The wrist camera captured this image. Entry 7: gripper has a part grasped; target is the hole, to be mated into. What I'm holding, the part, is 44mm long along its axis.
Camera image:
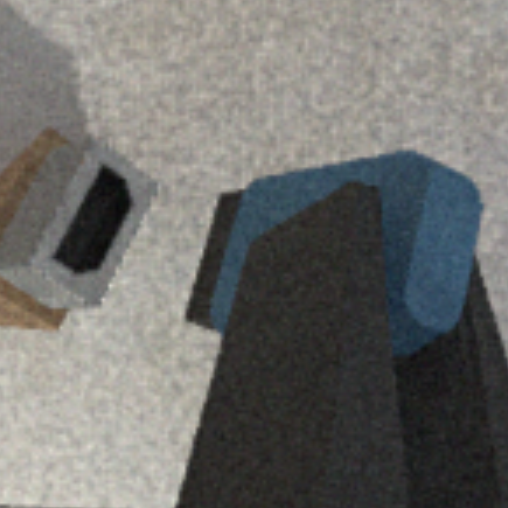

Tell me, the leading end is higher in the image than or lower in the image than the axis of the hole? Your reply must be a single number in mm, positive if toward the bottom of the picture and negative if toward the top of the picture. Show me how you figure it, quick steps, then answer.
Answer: Leading end at (224, 266), hole at (97, 223)
Gap along the axis ≈ 37.8 mm
Pushed straight in, it lands at (94, 270)
Its miss has a component of 47.3 px toward the bottom of the picture
Scale that way ≈ 5.86 px/mm
Offset = 47.3 / 5.86 = 8.1 mm
=> 8.1
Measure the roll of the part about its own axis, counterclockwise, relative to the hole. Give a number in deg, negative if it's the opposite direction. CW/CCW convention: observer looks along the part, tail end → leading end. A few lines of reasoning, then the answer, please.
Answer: Across its leading end, its midline runs from (206, 329) to (242, 204)
Matched to the hole, that would run from (197, 324) to (251, 210)
So it's rolled about 10° counterclockwise
=> 10
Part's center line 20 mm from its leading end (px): (312, 259)
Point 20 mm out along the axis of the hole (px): (159, 216)
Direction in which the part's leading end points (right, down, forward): [-0.60, 0.12, 0.79]
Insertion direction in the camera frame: [-0.63, 0.10, 0.77]
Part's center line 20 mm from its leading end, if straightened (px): (317, 262)
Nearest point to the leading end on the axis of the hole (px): (226, 208)
